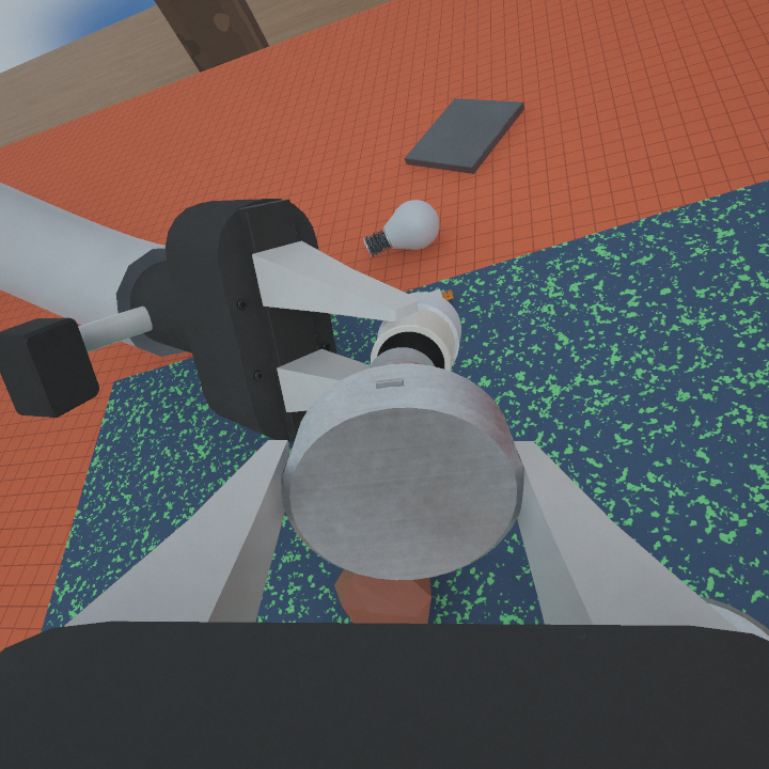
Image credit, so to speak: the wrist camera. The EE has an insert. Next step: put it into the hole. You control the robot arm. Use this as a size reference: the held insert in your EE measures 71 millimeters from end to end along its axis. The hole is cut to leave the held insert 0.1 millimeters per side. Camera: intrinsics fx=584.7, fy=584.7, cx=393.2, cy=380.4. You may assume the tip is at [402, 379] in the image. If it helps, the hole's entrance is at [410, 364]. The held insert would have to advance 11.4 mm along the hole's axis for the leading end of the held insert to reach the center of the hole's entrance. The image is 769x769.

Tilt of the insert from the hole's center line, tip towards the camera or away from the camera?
Away
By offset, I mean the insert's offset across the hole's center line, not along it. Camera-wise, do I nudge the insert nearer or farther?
nearer
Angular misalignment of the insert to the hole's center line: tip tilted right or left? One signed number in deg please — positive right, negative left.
-8
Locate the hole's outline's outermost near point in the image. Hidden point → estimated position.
[421, 333]
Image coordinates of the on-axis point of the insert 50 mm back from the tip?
[402, 453]
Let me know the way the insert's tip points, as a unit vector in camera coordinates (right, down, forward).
[0.01, -0.40, 0.92]
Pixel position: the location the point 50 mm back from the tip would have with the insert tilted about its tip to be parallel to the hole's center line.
[375, 454]
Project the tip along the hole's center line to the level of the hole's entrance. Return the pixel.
[406, 367]
